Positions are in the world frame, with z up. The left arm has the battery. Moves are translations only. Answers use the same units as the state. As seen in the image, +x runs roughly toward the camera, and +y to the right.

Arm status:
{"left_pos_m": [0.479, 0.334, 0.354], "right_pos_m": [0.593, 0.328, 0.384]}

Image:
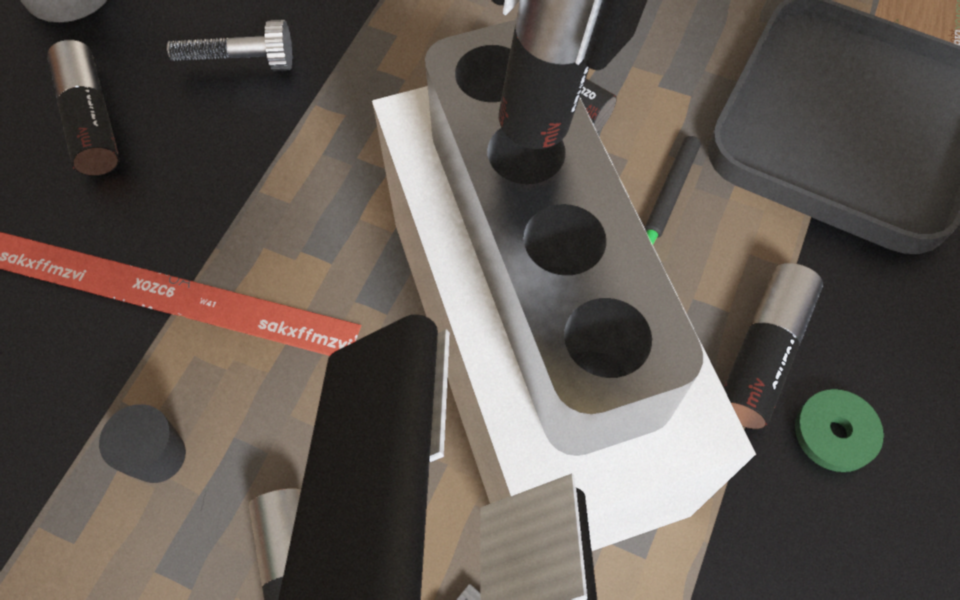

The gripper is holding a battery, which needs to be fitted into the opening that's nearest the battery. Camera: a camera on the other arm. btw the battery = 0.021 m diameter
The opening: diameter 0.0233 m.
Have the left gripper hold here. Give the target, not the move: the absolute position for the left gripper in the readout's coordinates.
[0.479, 0.334, 0.354]
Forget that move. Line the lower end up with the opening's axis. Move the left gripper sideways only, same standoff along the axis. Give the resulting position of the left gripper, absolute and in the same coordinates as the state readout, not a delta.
[0.484, 0.333, 0.354]
